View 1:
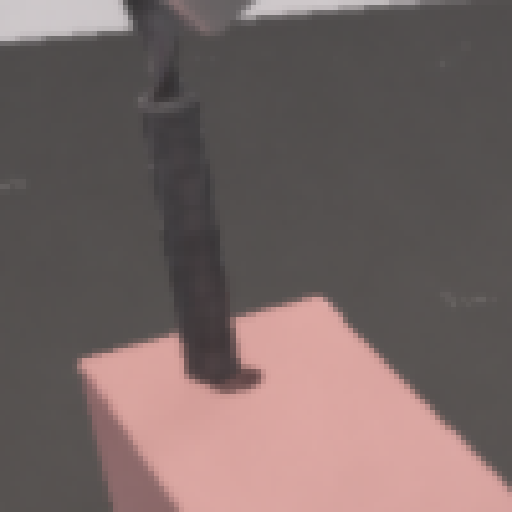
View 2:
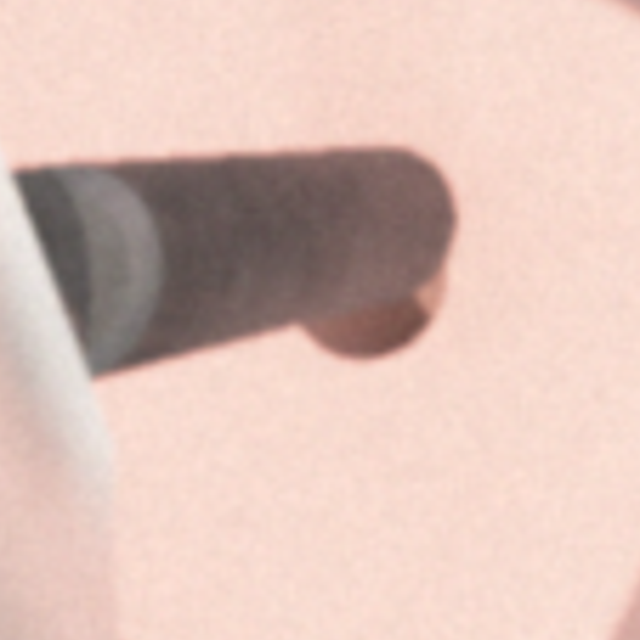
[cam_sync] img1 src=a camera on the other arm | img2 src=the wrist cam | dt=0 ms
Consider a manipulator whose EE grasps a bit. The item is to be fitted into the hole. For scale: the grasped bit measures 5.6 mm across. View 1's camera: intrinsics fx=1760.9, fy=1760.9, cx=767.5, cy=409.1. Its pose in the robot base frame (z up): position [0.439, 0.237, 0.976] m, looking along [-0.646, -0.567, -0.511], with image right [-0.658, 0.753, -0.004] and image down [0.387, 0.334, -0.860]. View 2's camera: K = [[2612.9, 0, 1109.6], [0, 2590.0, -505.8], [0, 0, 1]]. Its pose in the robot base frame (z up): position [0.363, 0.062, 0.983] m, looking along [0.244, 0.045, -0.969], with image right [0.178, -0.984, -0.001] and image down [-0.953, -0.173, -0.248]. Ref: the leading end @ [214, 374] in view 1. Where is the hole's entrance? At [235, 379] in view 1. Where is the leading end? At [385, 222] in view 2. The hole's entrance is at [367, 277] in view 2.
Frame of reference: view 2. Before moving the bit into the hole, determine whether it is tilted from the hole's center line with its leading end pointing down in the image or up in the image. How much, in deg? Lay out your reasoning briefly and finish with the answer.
Leading end at [385, 222]
20 mm back along its center line: [192, 253]
If it were straight, that would be at [198, 239]
The difference has a component of 13.1 px down in the image
At about 35.49 px/mm, that's 13.1 / 35.49 = 0.4 mm
Its rear end leans asin(0.4 / 20) = 1° that way, so its leading end points up in the image
Answer: up, 1 degree
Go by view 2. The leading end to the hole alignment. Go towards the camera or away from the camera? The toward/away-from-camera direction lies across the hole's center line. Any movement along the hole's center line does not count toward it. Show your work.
View 2: leading end at [385, 222], hole at [367, 277]
View 1: leading end at [214, 374], hole at [235, 379]
Let g be the gap along the axis, d the offset away from view 2's camera, and s the offset downward in view 2
s ≈ -1.9 mm
In view 2 it looks -0.8 mm out along the axis: 0.27 g + 0.96 d + 0.03 s = -0.8
In view 1 it looks 0.9 mm out along the axis: 0.88 g - 0.32 d + 0.35 s = 0.9
Solving: g = 1.4 mm, d = -1.2 mm
Answer: away
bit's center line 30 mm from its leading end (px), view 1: [169, 102]
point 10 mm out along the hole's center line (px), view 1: [220, 295]
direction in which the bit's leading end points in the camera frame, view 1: [-0.01, 0.87, 0.50]
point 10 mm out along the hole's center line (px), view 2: [283, 291]
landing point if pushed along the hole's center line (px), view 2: [394, 221]
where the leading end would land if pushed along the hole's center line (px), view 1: [216, 385]
